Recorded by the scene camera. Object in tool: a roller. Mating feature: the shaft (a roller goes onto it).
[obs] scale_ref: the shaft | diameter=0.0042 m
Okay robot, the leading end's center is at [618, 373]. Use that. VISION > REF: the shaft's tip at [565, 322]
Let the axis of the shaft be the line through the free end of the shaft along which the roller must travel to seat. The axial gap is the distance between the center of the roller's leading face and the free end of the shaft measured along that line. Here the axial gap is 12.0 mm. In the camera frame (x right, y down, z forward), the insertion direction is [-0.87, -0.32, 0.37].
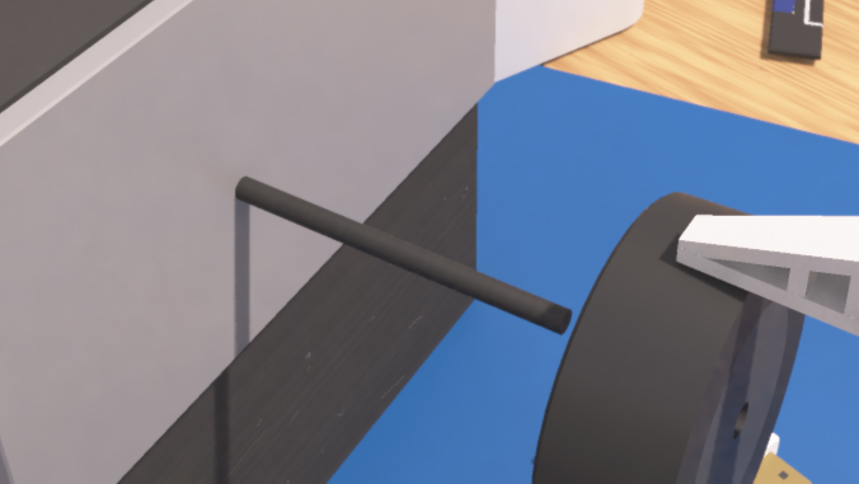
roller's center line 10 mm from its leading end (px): [681, 397]
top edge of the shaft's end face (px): [571, 309]
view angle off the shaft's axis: 73°
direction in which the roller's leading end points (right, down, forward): [-0.87, -0.28, 0.40]
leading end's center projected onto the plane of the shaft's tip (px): [545, 342]
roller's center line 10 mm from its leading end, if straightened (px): [681, 400]
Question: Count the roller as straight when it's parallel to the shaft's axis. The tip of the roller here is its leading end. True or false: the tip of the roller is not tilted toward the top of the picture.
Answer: True
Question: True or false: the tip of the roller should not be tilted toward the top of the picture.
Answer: False
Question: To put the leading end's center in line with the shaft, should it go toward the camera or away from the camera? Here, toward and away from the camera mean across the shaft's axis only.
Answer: away
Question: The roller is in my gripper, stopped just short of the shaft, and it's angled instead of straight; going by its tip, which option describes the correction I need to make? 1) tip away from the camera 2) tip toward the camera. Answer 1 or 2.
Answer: 2
